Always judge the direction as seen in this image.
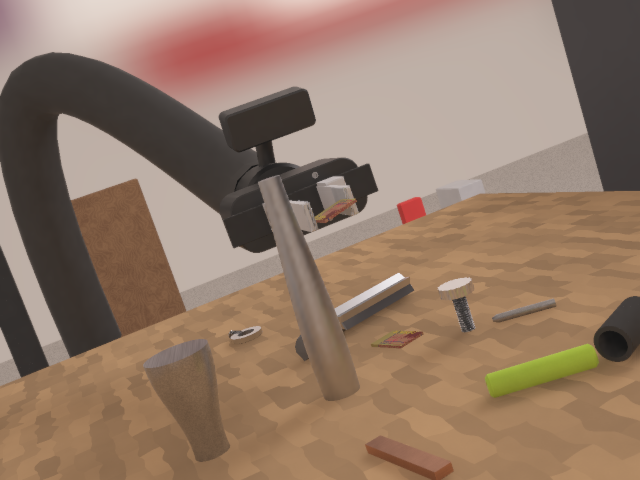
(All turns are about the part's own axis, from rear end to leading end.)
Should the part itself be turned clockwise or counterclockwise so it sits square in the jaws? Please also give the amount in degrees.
12.4 deg clockwise
